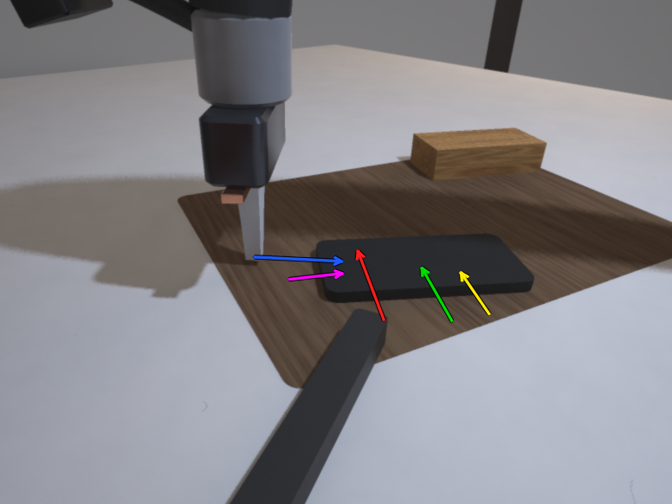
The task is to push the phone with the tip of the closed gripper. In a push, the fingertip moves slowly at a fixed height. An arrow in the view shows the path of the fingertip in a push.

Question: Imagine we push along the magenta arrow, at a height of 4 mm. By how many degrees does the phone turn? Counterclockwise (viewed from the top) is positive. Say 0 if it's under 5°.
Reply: 0
